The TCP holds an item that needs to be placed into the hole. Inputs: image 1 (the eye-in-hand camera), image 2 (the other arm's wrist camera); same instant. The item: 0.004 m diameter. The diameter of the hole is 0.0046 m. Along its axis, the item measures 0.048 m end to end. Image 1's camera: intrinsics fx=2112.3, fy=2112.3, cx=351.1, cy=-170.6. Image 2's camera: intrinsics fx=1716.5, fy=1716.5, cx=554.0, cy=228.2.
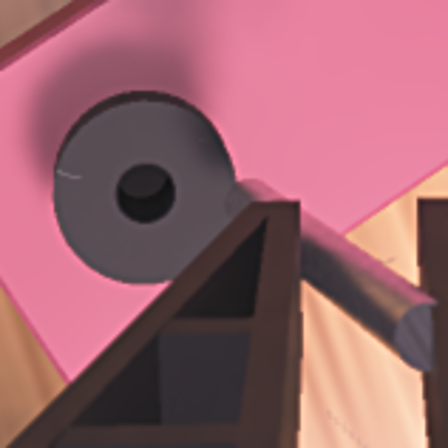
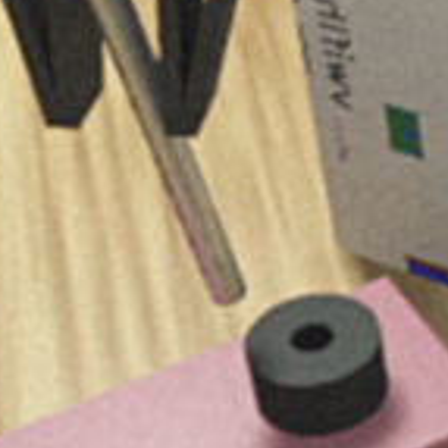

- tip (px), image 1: (249, 203)
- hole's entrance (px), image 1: (145, 193)
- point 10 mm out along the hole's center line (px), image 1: (150, 213)
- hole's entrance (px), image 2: (312, 337)
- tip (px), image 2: (229, 294)
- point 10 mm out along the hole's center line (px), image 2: (298, 266)
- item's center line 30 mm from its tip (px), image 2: (134, 59)
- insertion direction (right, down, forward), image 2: [0.06, 0.78, 0.62]
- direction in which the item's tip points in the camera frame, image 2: [0.19, 0.77, 0.61]
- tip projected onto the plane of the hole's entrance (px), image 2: (239, 338)
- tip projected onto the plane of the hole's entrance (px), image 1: (243, 190)
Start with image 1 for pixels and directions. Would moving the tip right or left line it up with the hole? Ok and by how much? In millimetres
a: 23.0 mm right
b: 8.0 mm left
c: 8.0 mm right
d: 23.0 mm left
b
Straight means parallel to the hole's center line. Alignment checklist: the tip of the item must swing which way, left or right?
right
